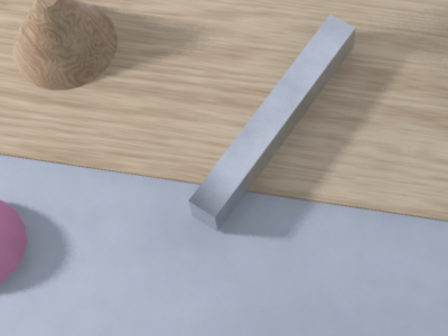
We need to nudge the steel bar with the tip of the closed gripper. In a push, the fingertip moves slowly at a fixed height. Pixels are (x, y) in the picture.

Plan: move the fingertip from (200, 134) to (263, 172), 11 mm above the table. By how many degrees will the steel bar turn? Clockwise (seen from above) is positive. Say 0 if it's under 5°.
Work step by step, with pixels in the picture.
In the picture, it goes mostly right.
The center of mass is at (276, 118).
The push's line passes below the center of mass.
Pushing right, below the center of mass, turns it counterclockwise.
Answer: -19
